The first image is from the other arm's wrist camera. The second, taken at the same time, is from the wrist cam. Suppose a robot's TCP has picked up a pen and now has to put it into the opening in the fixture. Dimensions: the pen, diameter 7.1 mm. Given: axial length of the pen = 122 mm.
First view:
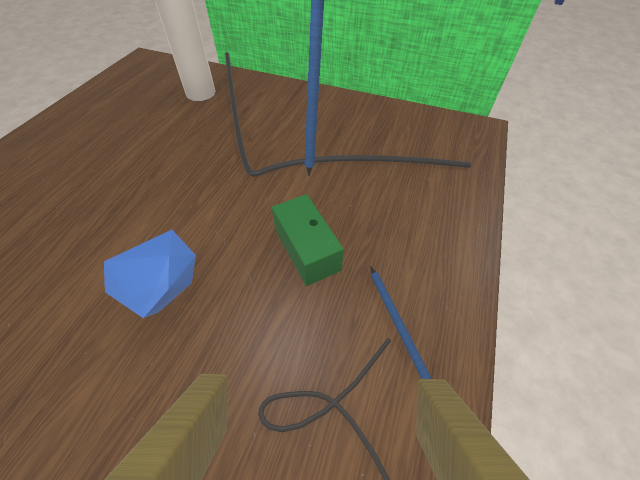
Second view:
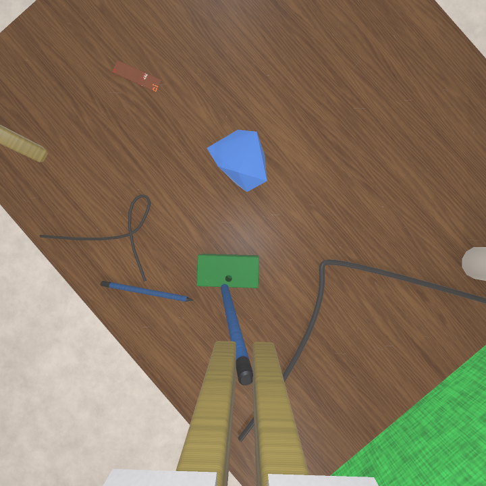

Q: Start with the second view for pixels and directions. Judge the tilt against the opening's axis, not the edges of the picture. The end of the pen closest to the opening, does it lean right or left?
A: It leans left.
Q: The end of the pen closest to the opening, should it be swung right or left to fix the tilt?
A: It should be swung right.
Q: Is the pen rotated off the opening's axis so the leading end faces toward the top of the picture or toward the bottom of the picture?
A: up
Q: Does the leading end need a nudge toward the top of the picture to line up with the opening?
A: no
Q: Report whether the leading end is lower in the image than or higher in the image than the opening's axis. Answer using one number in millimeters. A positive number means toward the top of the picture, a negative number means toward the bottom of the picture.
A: 3.4
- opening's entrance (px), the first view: (313, 222)
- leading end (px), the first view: (308, 176)
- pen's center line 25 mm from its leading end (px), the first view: (310, 144)
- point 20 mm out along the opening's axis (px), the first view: (313, 207)
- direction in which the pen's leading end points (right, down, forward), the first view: [-0.07, 0.76, 0.64]
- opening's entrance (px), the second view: (228, 278)
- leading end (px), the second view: (223, 284)
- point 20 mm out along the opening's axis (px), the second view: (227, 281)
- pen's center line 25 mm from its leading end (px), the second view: (226, 294)
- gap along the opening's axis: 56.1 mm
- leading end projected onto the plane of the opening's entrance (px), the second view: (228, 275)
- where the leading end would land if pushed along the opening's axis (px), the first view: (310, 224)
